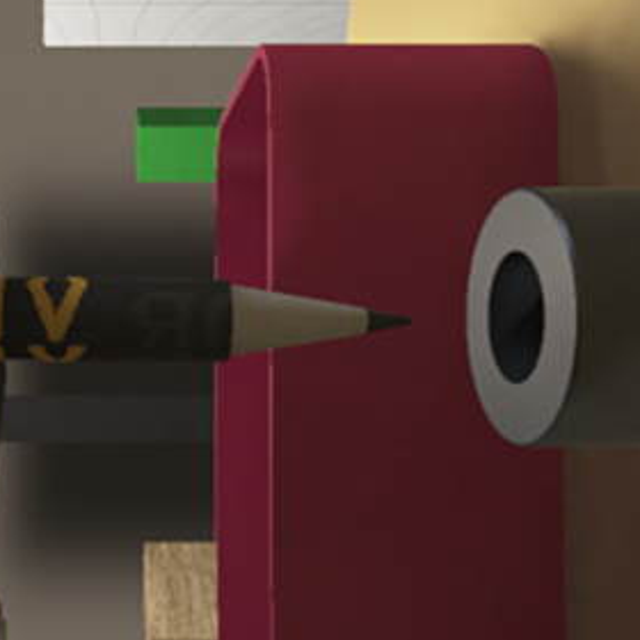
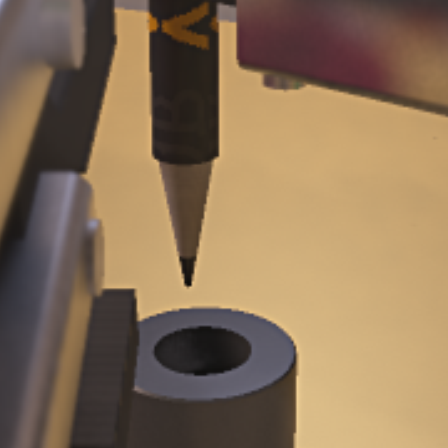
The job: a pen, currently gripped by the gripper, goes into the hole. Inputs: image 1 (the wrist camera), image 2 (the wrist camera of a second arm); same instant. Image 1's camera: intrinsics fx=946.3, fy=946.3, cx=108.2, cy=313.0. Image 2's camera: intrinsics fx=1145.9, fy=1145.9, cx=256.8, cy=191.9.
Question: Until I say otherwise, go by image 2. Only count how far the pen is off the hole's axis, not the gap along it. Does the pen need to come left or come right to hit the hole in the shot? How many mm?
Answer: Right, 2.0 mm
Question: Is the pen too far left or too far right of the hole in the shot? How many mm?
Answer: Left, 2.0 mm
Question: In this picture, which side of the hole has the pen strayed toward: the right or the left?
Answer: It has strayed toward the left.
